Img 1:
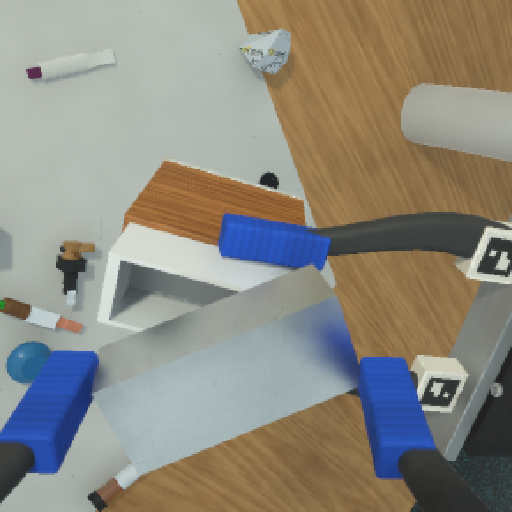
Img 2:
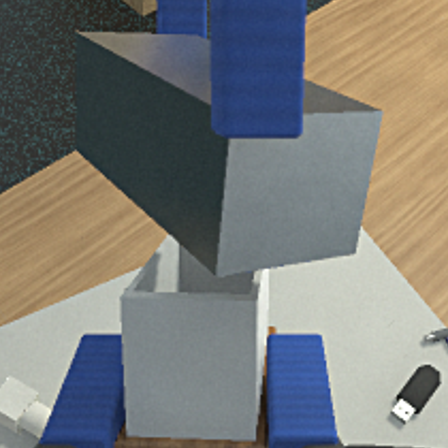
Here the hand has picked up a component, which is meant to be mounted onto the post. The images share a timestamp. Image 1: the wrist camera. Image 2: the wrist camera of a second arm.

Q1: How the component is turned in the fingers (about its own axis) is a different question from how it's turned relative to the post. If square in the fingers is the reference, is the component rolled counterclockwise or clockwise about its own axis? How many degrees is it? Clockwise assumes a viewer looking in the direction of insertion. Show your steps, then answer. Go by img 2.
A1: Across its leading end, its midline runs from (133, 204) to (258, 191)
Square in the fingers, that would run from (127, 194) to (267, 200)
So it's rolled about 20° counterclockwise
Answer: Counterclockwise, 20°

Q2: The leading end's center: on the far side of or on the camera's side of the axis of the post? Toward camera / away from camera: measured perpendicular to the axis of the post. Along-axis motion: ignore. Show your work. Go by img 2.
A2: Img 2: leading end at (199, 197), post at (208, 256)
Img 1: leading end at (224, 345), post at (200, 313)
Let g be the gap along the axis, d the offset away from img 2's camera, and s the offset to the right in img 2
s ≈ -1.5 mm
In img 2 it looks 10.0 mm out along the axis: 0.97 g + 0.25 d = 10.0
In img 1 it looks 7.8 mm across the axis (right is positive): -0.99 d - 0.12 s = 7.8
Solving: g = 12.3 mm, d = -7.7 mm
Answer: Camera's side

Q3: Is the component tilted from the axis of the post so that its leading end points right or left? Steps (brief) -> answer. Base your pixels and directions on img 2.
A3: Leading end at (199, 197)
20 mm back along its center line: (208, 78)
If it were straight, that would be at (197, 75)
The difference has a component of 11.4 px right
At about 6.23 px/mm, that's 11.4 / 6.23 = 1.8 mm
Its back end leans asin(1.8 / 20) = 5° that way, so its leading end points left
Answer: Left

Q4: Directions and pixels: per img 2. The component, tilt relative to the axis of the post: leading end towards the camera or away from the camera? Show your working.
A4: If it were straight, the component would be seen about 80° from end-on
It's seen about 70° from end-on
Its back end leans 80 - 70 = 10° towards the camera, so its leading end points away from the camera
Answer: Away

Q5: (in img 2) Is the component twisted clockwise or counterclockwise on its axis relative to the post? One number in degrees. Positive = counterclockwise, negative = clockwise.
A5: +35
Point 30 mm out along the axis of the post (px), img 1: (184, 374)
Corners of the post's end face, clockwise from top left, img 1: (109, 252), (305, 305), (283, 368), (96, 321)
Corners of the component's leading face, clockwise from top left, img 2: (75, 151), (188, 145), (355, 255), (215, 278)
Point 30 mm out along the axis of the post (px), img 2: (206, 88)
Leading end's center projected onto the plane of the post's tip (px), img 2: (200, 266)
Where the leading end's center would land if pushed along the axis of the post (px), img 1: (227, 322)

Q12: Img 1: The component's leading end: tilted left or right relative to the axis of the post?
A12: Left

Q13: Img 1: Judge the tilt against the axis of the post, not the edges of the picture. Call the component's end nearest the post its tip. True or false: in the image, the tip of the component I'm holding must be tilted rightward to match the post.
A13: True
